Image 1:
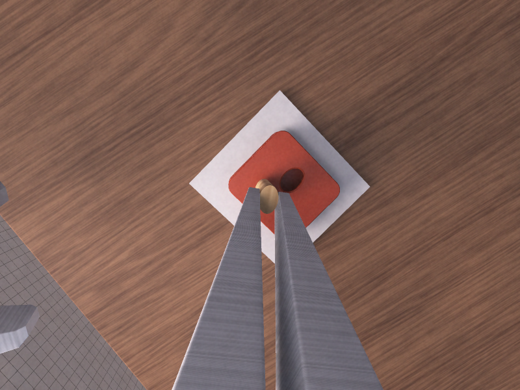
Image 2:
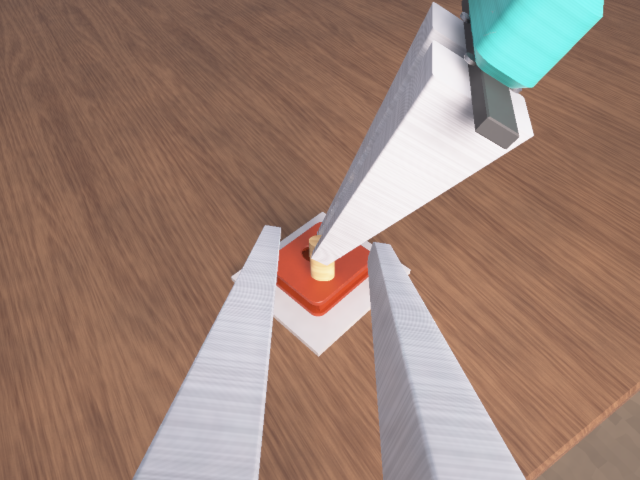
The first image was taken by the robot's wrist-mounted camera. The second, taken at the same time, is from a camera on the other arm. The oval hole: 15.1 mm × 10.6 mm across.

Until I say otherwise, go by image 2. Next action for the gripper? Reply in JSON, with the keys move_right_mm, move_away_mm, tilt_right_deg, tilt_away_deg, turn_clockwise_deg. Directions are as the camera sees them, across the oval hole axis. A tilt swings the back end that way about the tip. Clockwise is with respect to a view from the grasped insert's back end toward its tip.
{"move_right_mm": -5.3, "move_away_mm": 16.7, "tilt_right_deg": 0, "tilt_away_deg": 0, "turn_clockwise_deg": 35}
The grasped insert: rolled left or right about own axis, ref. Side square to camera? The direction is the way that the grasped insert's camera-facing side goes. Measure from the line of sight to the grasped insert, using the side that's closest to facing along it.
Left
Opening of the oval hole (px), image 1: (292, 180)
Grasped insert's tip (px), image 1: (263, 190)
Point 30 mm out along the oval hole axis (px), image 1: (303, 187)
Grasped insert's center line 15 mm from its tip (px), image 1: (265, 195)
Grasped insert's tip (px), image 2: (322, 274)
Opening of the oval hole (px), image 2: (312, 253)
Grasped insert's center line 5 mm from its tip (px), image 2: (322, 269)
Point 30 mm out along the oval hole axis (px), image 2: (310, 218)
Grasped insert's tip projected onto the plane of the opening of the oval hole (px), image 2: (322, 275)
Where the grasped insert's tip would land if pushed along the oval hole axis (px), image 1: (262, 190)
